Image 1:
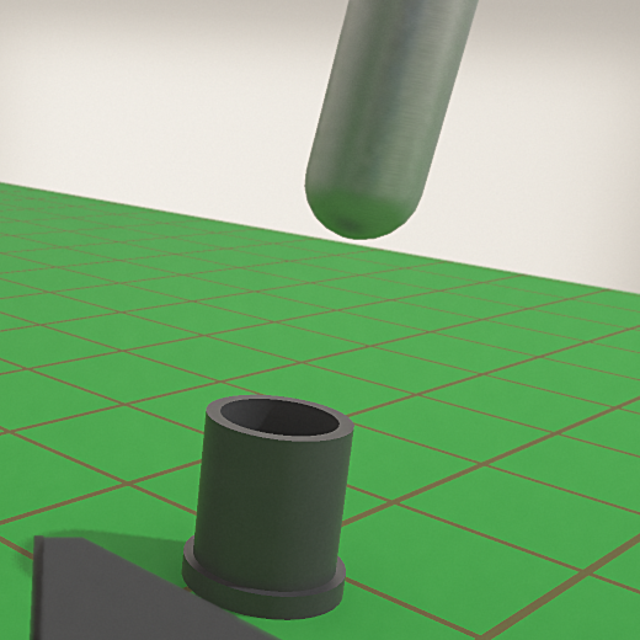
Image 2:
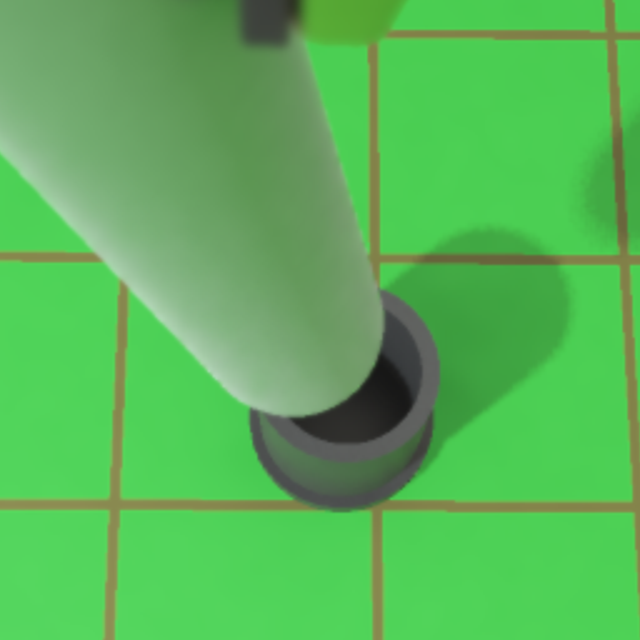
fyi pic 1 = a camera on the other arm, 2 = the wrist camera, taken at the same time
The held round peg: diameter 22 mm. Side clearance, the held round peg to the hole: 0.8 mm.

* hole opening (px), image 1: (279, 416)
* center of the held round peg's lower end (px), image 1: (348, 236)
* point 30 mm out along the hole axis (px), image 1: (295, 270)
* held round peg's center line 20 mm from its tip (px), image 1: (376, 134)
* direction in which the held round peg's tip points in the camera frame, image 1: [-0.17, 0.93, 0.31]
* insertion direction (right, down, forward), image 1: [-0.05, 0.97, 0.24]
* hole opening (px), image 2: (346, 370)
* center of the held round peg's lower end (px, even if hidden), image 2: (304, 346)
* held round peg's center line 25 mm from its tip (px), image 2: (271, 289)
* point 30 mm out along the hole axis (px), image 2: (353, 310)
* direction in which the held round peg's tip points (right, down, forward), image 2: [0.14, 0.20, 0.97]
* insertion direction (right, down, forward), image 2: [0.00, 0.24, 0.97]
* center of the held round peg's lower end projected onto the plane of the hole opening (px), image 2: (304, 414)
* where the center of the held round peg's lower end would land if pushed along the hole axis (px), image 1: (326, 419)
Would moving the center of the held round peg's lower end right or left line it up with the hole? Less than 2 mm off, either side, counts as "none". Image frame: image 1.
left
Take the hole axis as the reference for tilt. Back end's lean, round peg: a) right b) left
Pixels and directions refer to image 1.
a
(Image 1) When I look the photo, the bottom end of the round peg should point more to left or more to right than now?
right
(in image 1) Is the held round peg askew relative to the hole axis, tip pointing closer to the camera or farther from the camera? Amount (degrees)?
3 deg farther
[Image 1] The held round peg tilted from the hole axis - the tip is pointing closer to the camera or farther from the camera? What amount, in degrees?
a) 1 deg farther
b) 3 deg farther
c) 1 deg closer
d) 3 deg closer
b
